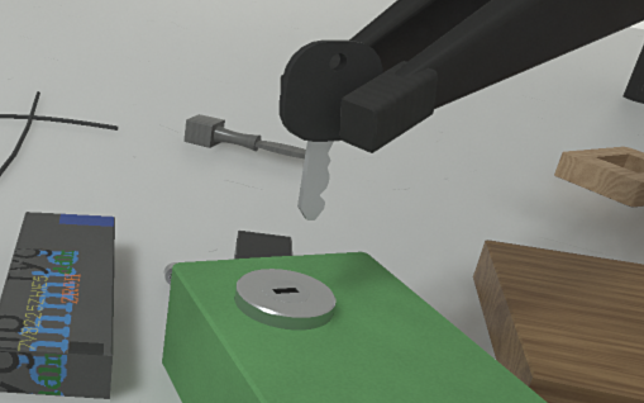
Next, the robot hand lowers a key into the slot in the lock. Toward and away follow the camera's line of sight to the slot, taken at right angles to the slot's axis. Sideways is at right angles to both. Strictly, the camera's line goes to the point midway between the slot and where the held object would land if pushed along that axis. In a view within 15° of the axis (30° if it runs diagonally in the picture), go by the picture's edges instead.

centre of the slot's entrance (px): (285, 290)
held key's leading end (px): (309, 218)
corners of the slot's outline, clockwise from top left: (271, 289), (295, 287), (299, 292), (275, 294)
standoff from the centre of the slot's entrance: 20.0 mm
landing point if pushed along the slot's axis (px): (295, 289)
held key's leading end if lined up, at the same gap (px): (299, 220)

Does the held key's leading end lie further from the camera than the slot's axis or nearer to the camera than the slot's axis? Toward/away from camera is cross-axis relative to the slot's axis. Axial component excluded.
further

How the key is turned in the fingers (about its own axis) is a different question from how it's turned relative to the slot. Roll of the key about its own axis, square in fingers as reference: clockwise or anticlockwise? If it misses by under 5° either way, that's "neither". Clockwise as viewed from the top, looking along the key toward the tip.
clockwise

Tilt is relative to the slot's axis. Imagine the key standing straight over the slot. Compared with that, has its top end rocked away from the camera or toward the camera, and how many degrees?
Away from the camera, 3 degrees.

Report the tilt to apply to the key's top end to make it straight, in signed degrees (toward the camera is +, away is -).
+3°

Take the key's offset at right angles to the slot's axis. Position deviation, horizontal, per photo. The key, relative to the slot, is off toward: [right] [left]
Right

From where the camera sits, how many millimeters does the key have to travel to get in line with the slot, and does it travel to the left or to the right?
2.2 mm, to the left
